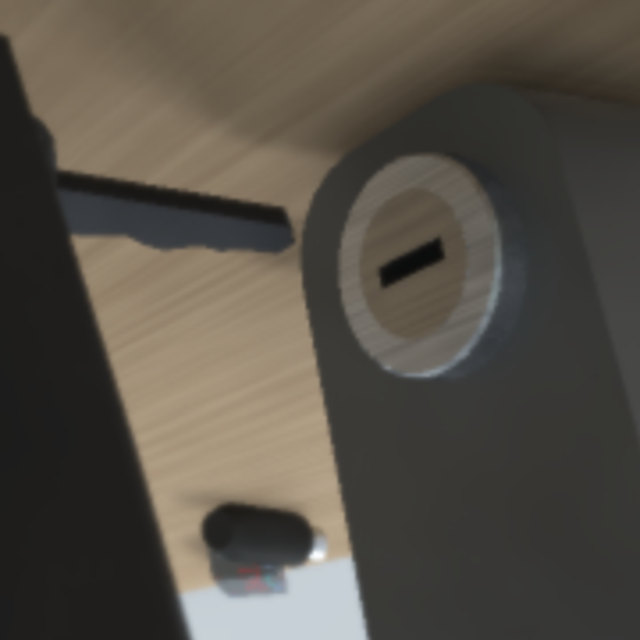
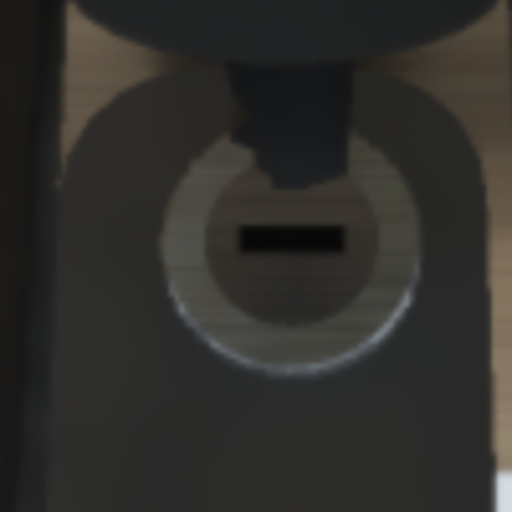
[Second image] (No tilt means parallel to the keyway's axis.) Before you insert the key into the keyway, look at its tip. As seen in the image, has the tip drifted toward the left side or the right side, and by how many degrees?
The left side, 1.7 degrees
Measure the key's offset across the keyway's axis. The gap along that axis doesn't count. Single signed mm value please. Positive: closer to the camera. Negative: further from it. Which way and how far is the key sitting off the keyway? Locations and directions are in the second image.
-1.0
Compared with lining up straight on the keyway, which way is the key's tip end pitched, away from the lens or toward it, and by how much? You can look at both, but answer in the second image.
Toward the lens, 2.1°
